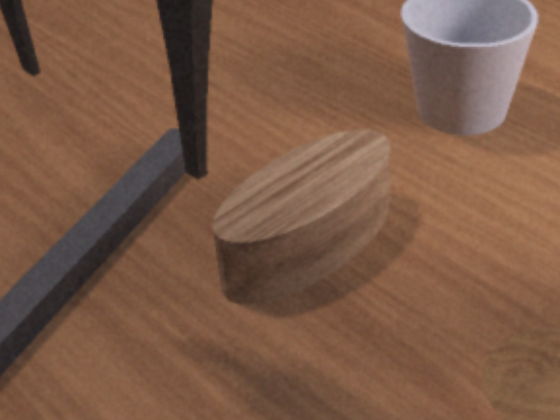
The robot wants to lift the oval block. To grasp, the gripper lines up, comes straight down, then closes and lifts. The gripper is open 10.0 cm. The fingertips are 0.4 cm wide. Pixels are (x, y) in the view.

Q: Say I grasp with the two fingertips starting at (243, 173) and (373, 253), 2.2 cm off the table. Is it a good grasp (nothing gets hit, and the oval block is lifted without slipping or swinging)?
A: Yes
